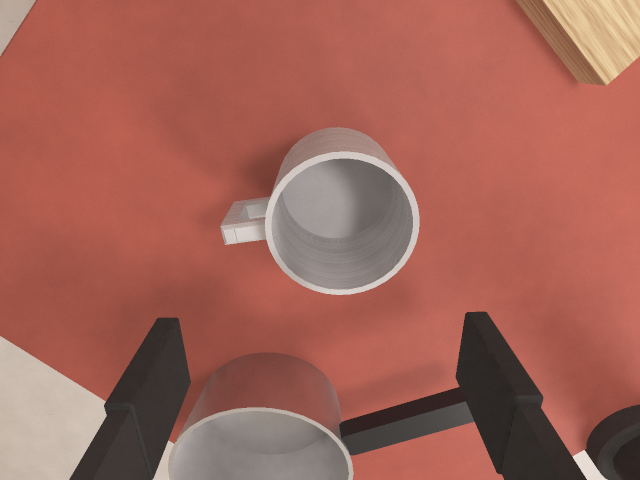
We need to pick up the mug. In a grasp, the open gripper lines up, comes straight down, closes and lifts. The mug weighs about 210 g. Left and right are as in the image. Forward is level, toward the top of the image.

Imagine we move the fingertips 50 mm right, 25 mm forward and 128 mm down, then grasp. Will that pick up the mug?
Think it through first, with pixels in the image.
Open fingertips: (337, 162) and (481, 160)
Their height above the table: 57 mm
Way in: a finger hits the mug at (328, 153).
Answer: No.

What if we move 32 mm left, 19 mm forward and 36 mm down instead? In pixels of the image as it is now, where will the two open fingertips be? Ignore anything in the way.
(117, 240) and (343, 236)

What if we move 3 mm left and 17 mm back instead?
(182, 395) and (441, 391)

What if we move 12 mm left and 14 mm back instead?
(153, 387) and (414, 382)

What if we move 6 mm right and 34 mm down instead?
(230, 290) and (447, 286)
